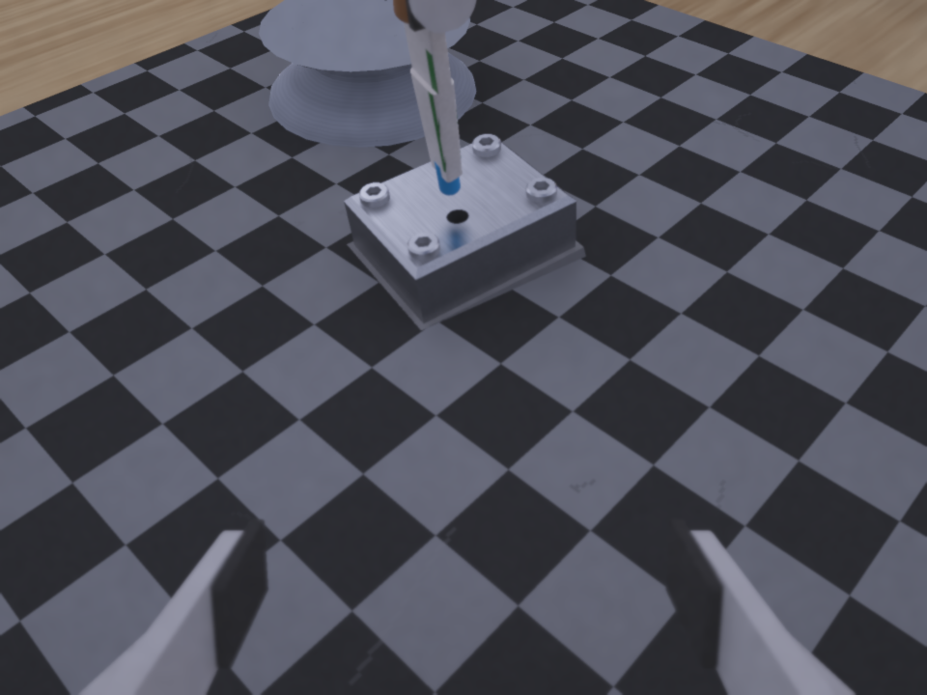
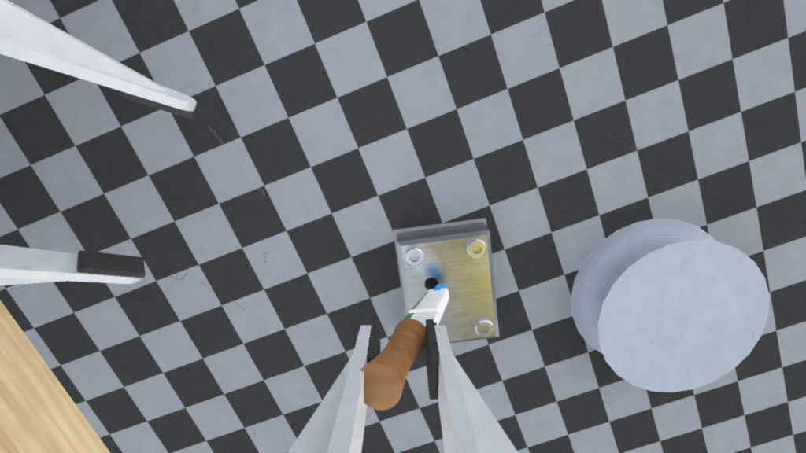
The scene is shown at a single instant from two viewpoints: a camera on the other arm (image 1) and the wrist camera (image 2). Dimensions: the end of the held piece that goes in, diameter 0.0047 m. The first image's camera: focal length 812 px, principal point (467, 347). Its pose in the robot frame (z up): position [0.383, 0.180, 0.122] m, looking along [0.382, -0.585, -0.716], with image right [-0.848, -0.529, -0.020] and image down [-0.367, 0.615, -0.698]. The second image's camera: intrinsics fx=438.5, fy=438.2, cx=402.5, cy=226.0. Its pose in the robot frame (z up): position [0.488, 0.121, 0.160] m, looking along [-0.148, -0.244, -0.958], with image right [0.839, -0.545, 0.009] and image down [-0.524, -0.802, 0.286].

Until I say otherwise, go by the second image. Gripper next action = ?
Swing the held piece's tail end 12.0° right and 9.7° farther from the camera, pivoting on its leading end. Move the held piece 3 mm left and 1 mm closer to the camera. Then guide it straight in.
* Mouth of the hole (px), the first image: (457, 216)
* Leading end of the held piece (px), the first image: (449, 187)
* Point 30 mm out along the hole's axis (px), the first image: (443, 91)
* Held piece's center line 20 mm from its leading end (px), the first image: (439, 122)
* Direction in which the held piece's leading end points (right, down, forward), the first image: [0.08, 0.45, 0.89]
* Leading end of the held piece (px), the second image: (441, 290)
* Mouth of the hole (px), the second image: (431, 284)
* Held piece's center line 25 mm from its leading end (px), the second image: (428, 310)
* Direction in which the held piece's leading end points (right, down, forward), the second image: [0.24, -0.09, 0.97]
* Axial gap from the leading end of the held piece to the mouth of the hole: 6 mm
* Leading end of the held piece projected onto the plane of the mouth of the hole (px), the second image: (440, 284)
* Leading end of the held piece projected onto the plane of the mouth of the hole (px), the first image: (452, 208)
